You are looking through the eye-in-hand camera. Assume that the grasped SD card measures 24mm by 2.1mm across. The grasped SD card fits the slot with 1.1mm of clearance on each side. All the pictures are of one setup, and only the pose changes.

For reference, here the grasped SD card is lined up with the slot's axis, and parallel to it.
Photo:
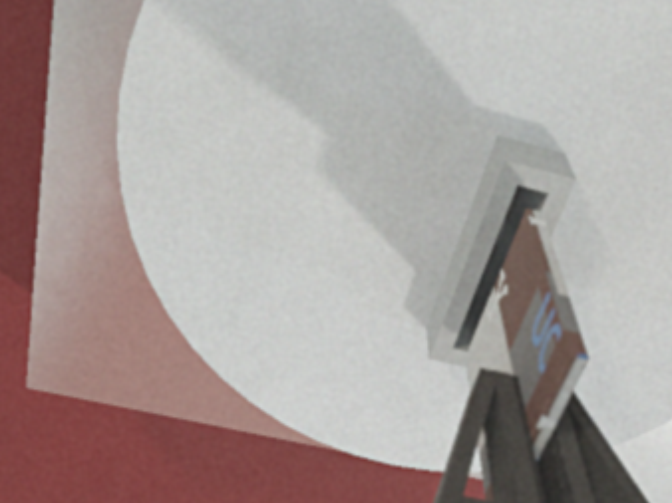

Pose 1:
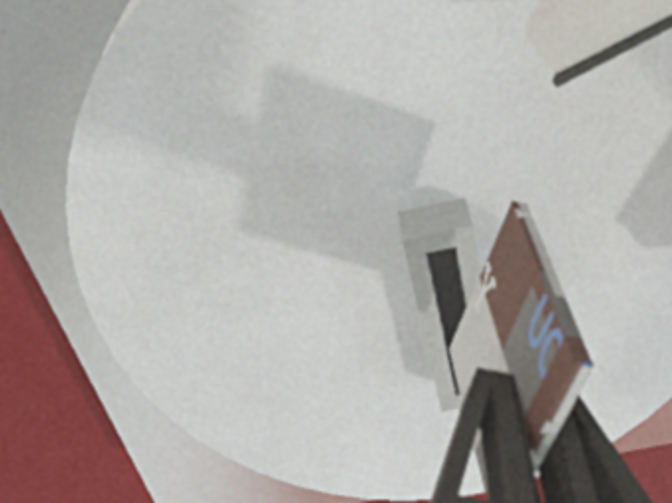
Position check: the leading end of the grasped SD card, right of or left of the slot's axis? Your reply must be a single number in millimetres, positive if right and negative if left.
+5.4

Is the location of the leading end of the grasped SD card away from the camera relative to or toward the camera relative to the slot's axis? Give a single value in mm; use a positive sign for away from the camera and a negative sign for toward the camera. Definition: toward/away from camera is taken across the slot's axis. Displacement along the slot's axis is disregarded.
-11.4

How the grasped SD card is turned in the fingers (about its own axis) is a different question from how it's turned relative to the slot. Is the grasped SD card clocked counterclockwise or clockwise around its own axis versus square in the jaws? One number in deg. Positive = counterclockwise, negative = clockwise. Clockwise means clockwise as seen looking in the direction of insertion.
0

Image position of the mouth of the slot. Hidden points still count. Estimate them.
[455, 325]

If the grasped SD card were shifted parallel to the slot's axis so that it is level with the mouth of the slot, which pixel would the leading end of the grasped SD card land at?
[478, 251]

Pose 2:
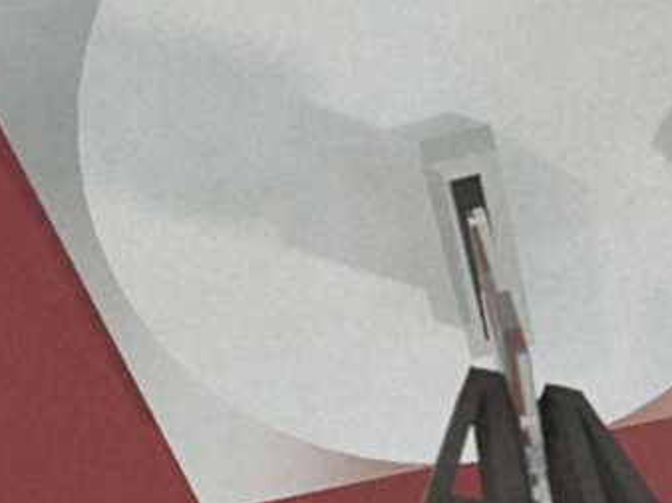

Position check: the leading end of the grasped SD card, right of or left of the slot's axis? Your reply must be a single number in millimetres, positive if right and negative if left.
0.0

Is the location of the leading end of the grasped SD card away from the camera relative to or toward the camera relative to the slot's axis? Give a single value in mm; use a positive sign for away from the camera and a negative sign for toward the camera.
+0.2

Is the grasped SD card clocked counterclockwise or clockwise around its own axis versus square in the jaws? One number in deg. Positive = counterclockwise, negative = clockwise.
+28

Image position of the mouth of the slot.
[483, 262]

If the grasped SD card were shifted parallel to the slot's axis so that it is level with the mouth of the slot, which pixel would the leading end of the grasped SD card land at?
[483, 263]

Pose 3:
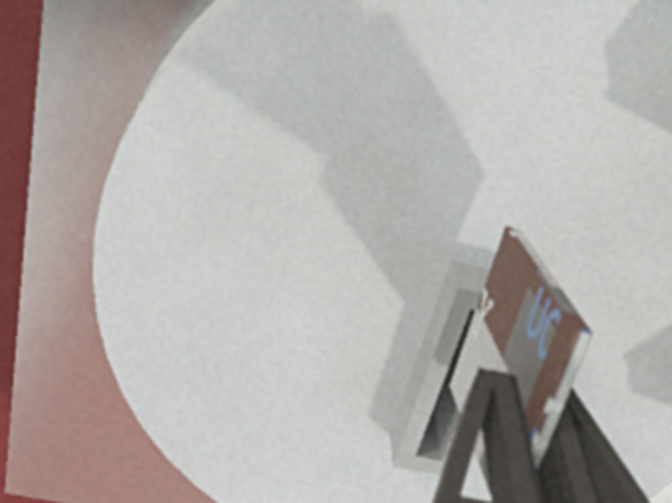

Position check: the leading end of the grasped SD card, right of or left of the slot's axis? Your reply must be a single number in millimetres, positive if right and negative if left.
+6.3

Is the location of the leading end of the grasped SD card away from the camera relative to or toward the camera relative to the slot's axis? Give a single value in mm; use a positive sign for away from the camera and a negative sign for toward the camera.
-12.7

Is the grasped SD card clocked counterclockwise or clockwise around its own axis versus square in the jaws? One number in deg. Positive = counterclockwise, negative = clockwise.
0

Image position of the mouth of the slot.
[455, 389]

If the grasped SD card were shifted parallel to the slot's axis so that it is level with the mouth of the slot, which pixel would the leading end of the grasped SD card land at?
[482, 304]

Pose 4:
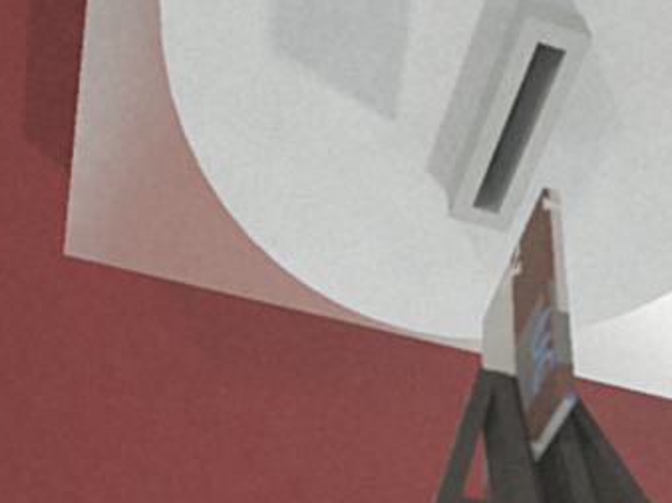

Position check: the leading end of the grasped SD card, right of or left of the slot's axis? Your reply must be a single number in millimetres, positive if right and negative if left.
-3.5

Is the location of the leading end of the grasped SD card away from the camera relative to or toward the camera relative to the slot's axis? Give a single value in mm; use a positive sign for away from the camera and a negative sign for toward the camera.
+5.0

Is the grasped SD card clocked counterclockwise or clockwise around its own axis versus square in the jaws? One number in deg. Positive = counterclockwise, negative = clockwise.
+3

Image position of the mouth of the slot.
[516, 133]

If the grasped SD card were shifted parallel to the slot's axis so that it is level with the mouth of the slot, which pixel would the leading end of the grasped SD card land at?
[499, 169]

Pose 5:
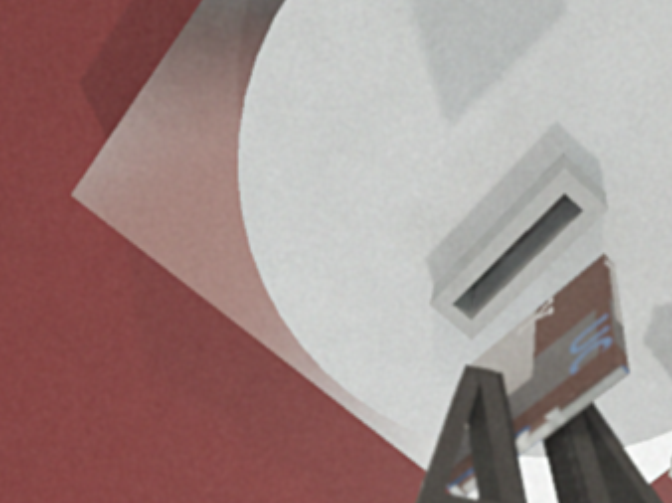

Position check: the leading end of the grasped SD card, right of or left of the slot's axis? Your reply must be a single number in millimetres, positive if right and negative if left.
+3.6

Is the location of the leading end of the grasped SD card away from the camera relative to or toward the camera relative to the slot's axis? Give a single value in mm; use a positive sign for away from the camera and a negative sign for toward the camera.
-3.5

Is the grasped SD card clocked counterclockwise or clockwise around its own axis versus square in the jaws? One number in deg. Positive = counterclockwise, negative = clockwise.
-28

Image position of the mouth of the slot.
[515, 259]

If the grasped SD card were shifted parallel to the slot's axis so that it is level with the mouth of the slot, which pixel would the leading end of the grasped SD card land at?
[538, 238]

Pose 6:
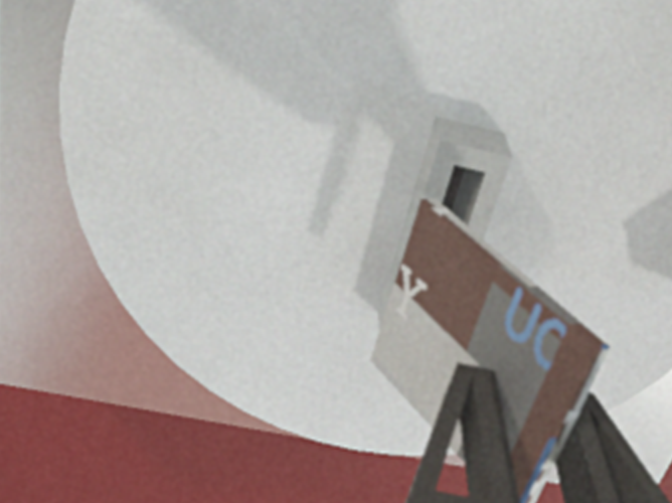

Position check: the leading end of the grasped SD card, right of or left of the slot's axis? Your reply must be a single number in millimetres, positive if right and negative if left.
-5.8

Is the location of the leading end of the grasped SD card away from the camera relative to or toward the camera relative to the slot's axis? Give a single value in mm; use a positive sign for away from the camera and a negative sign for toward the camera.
-2.2

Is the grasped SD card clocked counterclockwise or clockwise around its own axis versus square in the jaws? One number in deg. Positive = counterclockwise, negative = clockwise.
+1

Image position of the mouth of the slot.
[441, 255]

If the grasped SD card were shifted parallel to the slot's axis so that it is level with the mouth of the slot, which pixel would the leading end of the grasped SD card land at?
[397, 246]

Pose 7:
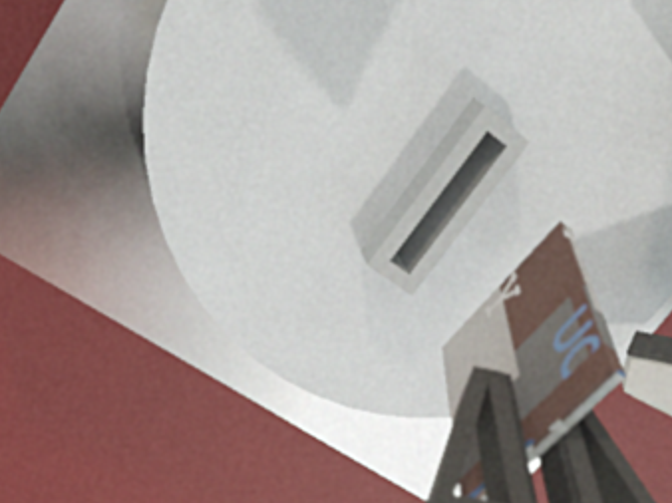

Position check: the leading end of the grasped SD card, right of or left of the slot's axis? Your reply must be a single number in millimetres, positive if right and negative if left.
-0.3

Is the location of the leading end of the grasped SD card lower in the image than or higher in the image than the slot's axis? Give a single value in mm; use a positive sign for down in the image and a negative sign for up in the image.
+2.4

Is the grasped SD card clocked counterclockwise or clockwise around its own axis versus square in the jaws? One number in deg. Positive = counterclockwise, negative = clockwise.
-21

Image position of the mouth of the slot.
[447, 204]

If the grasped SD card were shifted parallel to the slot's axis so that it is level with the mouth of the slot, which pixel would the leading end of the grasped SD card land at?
[445, 218]
